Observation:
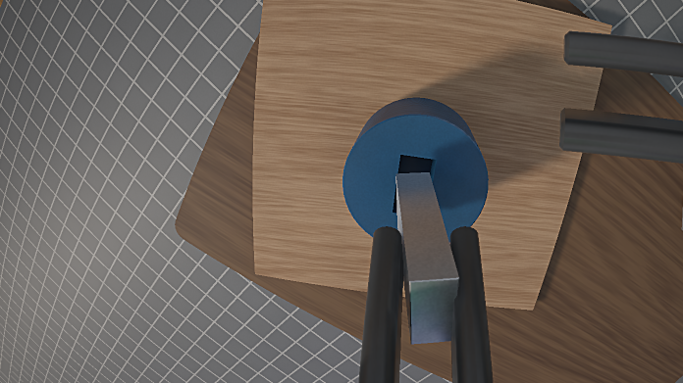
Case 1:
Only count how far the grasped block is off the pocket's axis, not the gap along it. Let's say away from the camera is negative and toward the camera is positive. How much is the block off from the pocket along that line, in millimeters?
-2.2 mm
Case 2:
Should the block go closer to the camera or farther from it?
Closer
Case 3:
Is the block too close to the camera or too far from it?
Too far
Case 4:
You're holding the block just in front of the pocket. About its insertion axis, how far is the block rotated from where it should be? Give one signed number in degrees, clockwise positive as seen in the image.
-9°
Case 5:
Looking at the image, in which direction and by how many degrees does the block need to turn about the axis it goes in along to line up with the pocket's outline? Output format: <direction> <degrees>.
clockwise 9
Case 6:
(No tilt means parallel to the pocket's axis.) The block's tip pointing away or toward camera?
toward
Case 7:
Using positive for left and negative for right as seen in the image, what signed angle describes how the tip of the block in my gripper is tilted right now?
6°
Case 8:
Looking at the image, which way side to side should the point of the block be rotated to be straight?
Right
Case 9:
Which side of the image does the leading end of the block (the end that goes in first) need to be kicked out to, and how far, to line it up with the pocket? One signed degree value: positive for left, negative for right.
-6°
